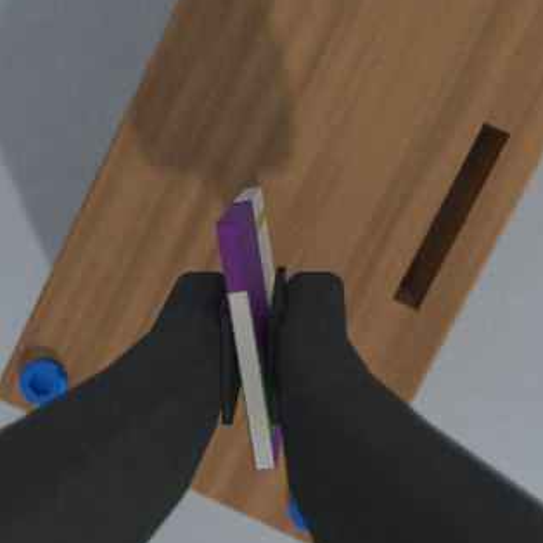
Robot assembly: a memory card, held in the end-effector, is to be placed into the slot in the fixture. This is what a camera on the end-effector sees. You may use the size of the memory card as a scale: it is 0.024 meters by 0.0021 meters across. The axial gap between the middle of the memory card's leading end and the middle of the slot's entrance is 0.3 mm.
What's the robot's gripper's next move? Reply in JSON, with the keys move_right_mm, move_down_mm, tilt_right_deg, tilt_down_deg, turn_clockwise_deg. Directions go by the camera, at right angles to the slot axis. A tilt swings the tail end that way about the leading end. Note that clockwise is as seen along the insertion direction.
{"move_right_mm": 23.6, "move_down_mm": -8.0, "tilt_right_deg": 0, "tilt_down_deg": 1, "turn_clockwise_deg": 35}
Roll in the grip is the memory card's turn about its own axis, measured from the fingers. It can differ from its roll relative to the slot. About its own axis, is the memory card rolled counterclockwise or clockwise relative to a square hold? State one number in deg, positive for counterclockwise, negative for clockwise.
8
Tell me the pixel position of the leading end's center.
(267, 279)
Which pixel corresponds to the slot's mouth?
(450, 217)
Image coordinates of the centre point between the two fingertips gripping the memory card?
(261, 315)
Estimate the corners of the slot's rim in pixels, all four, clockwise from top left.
(484, 121), (510, 134), (417, 311), (391, 298)
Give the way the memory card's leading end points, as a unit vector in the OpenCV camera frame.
[0.00, -0.11, 0.99]
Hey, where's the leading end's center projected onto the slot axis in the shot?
(451, 218)
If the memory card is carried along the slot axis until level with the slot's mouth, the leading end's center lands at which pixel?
(267, 279)
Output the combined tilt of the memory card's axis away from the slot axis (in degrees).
1
